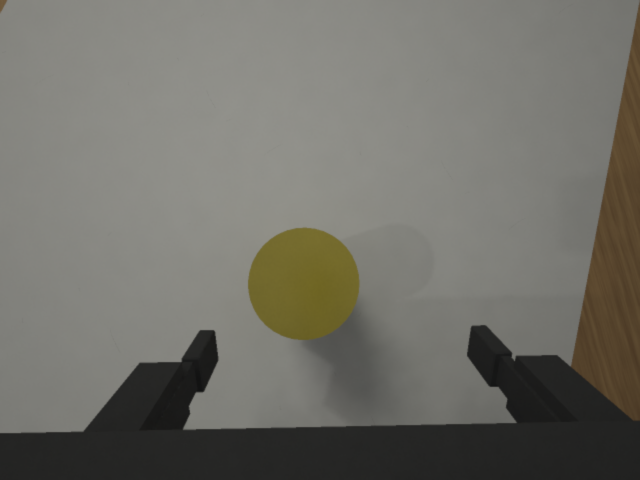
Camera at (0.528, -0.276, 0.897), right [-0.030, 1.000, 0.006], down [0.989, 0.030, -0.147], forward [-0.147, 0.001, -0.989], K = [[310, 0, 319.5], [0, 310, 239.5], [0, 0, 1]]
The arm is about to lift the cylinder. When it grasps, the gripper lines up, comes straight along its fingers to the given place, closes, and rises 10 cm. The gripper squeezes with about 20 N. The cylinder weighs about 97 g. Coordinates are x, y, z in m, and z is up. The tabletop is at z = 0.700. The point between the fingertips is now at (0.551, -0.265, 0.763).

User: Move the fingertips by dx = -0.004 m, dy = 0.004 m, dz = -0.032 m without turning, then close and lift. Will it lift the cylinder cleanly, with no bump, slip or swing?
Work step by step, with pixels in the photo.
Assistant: Open fingertips: (246, 325) and (446, 321)
Their height above the table: 0.031 m
Way in: clear.
The fingers overlap it by 0.012 m from their tips.
They only catch its edge, so the first finger pushes it aside.
Answer: No
